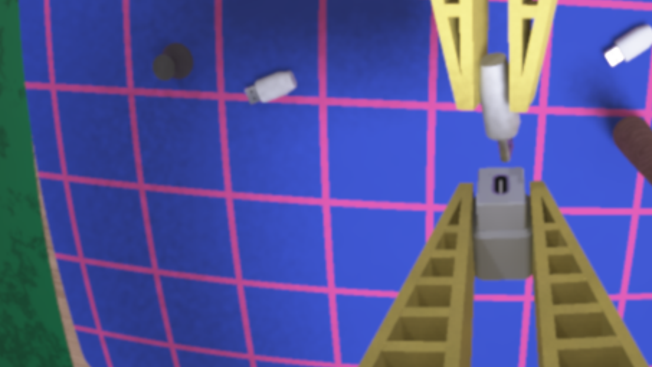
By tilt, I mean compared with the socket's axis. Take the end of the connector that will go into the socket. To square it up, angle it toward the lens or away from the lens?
Toward the lens

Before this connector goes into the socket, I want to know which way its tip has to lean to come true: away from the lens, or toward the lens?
Toward the lens

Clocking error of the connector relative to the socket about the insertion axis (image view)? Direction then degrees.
CW 9 deg

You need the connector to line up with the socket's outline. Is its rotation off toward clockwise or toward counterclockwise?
It's off toward clockwise.

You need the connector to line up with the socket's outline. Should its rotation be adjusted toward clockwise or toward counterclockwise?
It should be adjusted toward counterclockwise.

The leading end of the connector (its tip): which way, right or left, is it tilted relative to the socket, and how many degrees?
Right, 6°

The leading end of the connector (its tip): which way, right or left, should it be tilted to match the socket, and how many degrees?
Left, 6°

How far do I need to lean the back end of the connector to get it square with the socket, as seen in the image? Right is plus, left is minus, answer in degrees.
6°

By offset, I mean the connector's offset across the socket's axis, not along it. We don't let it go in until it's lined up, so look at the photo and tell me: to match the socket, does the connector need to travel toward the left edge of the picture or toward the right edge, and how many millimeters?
Toward the left edge, 1.8 mm
